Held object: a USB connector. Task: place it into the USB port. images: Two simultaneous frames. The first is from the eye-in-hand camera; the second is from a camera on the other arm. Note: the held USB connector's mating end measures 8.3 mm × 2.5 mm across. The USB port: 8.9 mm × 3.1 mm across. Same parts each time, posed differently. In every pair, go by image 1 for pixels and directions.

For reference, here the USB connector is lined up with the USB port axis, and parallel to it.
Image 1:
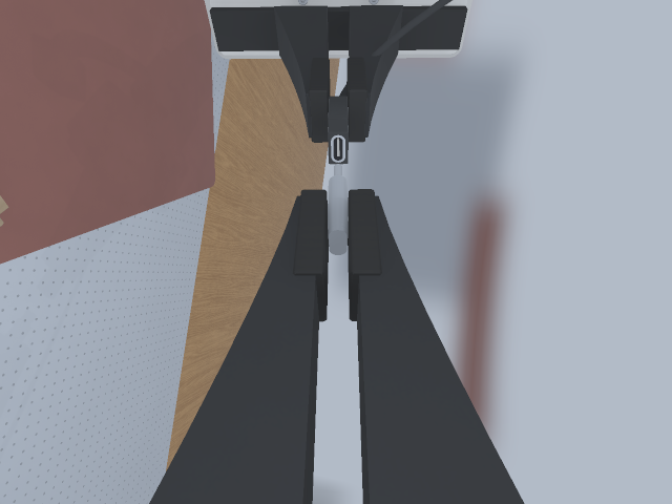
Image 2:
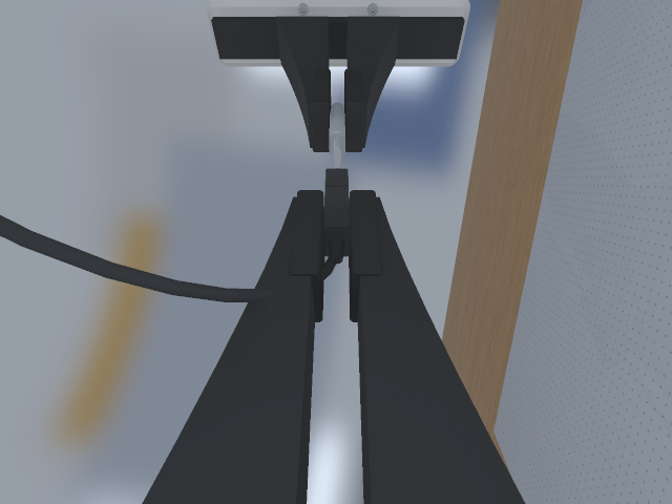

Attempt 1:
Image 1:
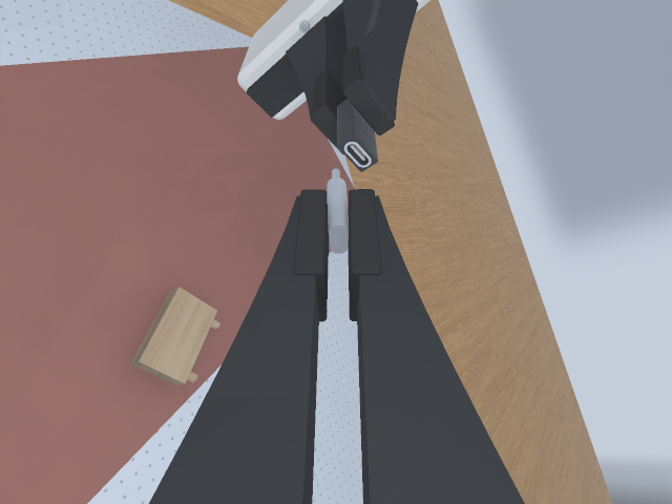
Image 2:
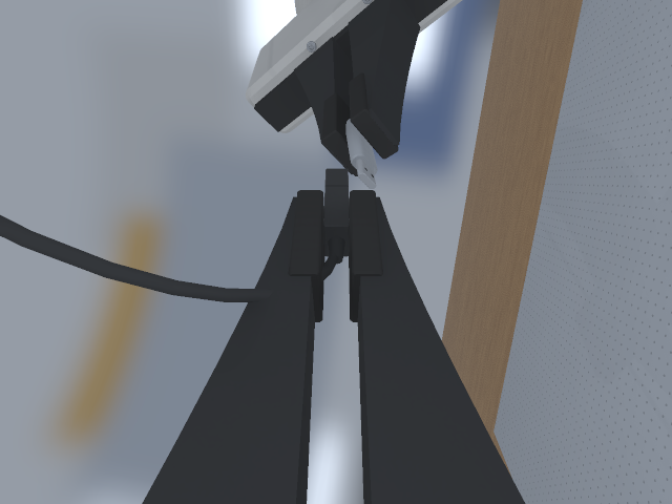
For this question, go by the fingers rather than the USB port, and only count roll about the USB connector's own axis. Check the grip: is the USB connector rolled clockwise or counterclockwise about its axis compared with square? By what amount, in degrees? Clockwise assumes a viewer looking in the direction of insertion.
1° counterclockwise
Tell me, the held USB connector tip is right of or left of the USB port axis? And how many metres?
0.0068 m left
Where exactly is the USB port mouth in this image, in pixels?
[357, 154]

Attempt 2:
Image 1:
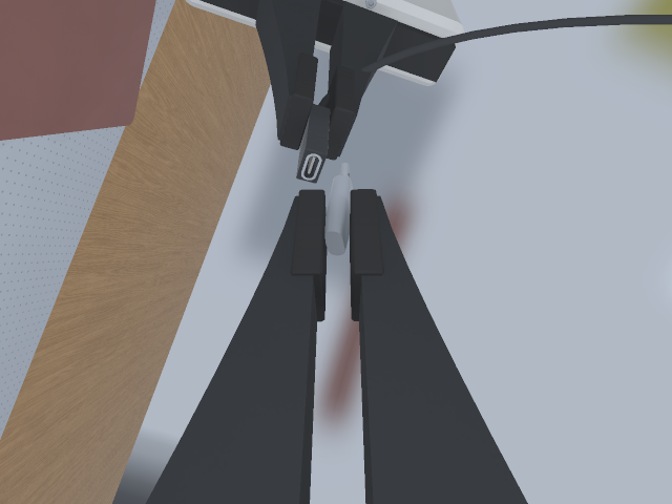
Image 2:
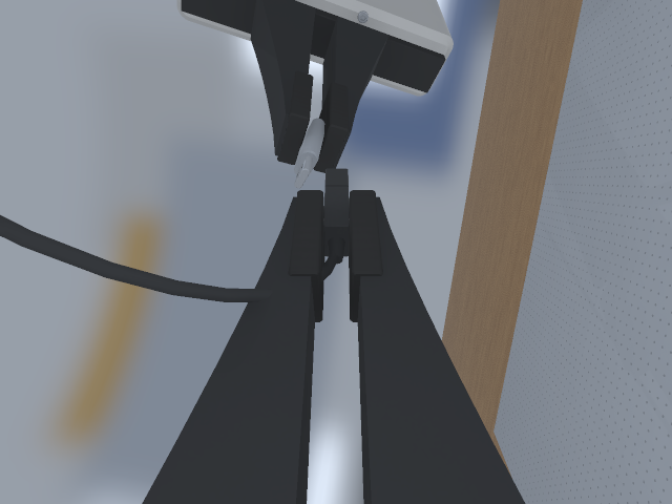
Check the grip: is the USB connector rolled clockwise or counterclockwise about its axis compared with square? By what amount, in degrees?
9° counterclockwise
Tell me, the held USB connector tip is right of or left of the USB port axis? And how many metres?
0.0108 m right
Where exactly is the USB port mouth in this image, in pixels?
[311, 167]
